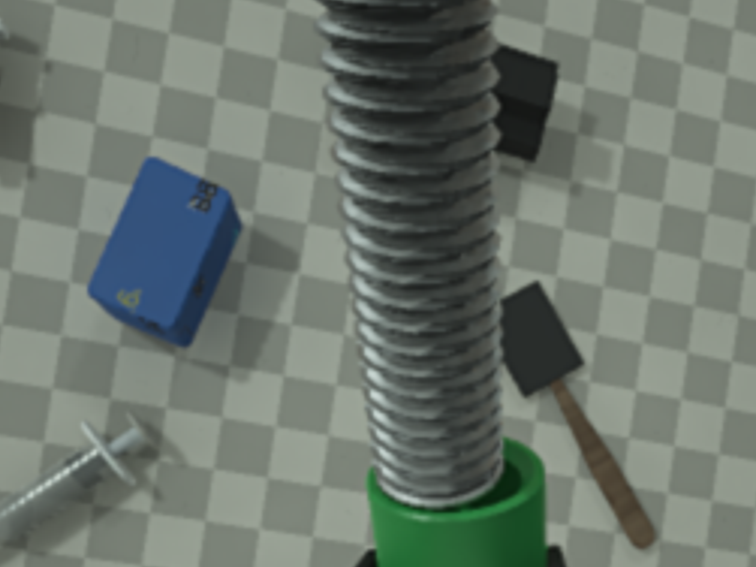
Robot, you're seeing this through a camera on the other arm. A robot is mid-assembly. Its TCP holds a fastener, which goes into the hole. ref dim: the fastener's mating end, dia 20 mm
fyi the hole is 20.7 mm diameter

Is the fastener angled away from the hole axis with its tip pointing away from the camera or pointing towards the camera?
Away
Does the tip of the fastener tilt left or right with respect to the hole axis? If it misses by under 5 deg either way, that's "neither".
neither
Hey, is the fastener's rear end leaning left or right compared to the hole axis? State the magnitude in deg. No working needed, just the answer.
1.3 deg right
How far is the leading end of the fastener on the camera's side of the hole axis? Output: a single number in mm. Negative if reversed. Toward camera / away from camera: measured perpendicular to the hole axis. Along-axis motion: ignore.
2.1
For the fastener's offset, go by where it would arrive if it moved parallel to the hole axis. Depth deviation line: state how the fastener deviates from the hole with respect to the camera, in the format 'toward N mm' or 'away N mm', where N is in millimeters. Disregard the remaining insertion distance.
toward 2.1 mm
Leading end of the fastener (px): [439, 470]
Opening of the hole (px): [456, 471]
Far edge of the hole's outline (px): [452, 441]
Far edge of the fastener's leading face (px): [436, 435]
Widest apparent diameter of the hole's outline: 132 px
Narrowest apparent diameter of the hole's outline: 63 px
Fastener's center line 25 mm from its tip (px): [428, 321]
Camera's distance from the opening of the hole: 14.1 cm
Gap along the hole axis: 1.6 mm
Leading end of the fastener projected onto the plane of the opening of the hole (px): [440, 479]
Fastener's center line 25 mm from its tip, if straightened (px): [423, 309]
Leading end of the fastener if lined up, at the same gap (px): [455, 462]
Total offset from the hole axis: 3.3 mm
